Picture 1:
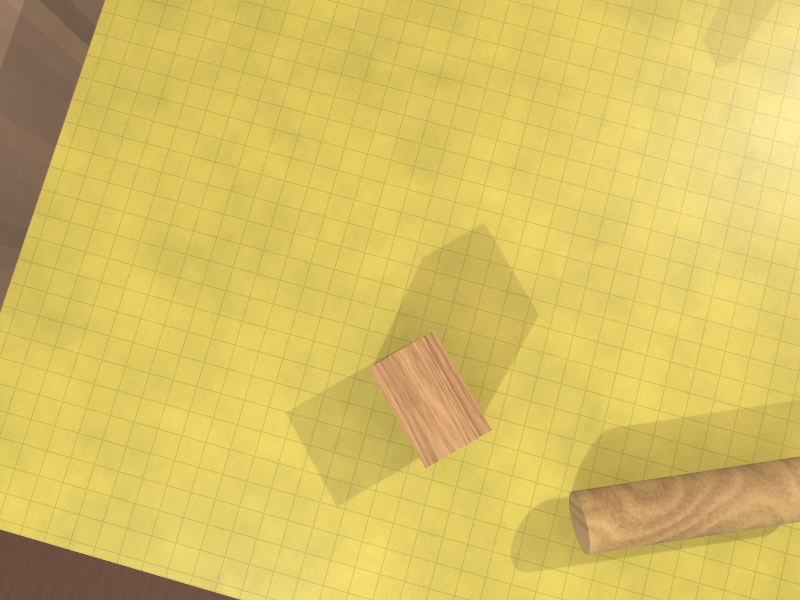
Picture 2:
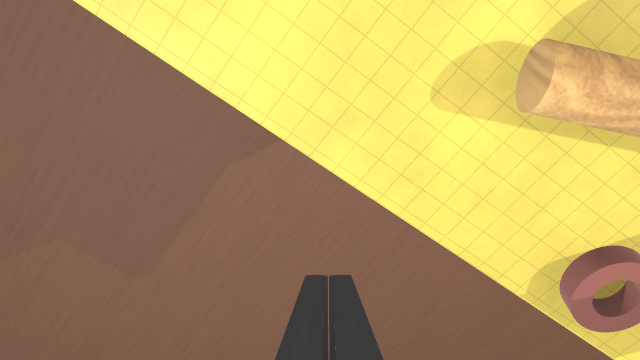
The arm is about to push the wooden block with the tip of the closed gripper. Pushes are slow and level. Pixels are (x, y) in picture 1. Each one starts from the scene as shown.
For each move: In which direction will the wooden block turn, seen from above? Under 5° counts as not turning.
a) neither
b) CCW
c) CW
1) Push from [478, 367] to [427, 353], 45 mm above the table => b
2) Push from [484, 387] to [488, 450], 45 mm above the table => c
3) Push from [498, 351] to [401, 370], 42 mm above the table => b
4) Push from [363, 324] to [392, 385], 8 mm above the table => b
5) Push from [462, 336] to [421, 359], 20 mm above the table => b
